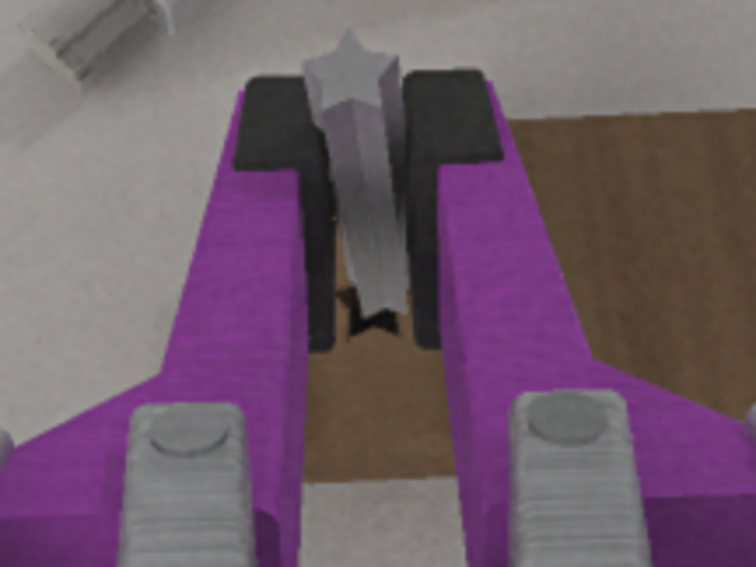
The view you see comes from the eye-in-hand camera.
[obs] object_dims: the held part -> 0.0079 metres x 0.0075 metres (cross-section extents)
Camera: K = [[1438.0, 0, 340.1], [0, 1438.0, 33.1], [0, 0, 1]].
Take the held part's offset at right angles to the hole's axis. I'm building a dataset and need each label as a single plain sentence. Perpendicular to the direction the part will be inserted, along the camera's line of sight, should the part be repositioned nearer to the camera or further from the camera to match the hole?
It should be repositioned further from the camera.
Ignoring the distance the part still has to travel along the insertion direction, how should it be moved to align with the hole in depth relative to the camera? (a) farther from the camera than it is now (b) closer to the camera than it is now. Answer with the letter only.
a
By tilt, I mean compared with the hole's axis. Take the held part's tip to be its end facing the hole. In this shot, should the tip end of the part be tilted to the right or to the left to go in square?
It should be tilted to the left.
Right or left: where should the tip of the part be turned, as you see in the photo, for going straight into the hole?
left
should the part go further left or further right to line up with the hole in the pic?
further left
